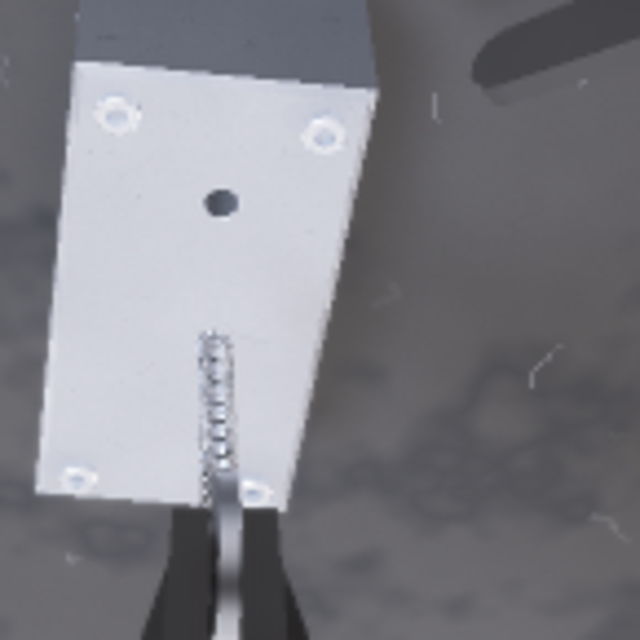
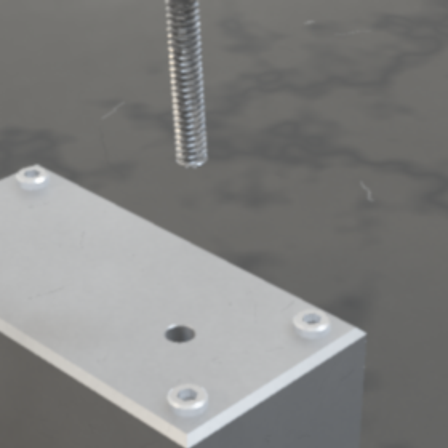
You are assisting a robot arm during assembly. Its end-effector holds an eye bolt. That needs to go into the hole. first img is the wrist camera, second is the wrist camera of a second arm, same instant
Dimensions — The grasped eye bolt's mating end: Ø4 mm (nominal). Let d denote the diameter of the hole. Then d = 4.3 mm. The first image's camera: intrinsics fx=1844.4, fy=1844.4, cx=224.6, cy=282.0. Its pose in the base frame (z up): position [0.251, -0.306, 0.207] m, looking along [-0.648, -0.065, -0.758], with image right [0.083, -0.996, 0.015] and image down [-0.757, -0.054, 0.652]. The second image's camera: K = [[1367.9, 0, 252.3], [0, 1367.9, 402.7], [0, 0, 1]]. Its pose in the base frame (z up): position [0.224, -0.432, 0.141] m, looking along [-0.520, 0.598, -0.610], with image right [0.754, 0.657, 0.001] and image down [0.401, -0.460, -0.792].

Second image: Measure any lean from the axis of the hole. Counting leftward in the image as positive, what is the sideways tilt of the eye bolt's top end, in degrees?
2°

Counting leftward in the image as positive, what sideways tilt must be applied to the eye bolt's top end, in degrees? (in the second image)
-2°

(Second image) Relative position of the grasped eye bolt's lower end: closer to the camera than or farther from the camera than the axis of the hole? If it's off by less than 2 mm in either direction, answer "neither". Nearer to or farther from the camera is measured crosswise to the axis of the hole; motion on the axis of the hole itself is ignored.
neither

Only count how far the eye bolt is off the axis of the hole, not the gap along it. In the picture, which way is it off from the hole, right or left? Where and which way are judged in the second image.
right

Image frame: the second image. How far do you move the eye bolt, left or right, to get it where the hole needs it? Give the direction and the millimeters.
2.4 mm left

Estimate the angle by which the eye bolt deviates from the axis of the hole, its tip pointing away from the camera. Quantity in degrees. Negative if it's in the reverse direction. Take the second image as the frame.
0

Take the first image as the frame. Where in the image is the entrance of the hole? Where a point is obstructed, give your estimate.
(221, 204)

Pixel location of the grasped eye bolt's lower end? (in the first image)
(214, 341)

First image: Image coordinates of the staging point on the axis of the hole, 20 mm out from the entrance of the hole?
(223, 313)

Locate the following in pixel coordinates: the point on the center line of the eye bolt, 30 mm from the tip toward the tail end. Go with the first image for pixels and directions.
(222, 556)

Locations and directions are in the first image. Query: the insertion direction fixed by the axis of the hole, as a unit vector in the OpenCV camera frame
[-0.01, -0.65, 0.76]

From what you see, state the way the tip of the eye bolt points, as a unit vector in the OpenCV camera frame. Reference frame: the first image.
[-0.03, -0.67, 0.74]

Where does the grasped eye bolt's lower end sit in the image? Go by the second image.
(191, 160)

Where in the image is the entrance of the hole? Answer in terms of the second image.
(180, 333)

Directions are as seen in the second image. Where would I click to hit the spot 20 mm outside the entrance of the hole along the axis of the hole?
(175, 207)

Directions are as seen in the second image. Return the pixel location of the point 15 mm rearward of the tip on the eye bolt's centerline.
(184, 48)

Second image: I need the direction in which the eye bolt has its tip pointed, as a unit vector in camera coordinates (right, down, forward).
[0.03, 0.79, 0.61]

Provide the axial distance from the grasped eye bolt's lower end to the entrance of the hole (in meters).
0.0270 m

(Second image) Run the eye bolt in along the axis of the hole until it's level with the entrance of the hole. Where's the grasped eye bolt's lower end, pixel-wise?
(197, 335)

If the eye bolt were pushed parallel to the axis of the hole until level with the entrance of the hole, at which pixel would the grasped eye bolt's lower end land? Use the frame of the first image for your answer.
(212, 190)

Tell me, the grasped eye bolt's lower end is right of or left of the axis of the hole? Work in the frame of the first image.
left
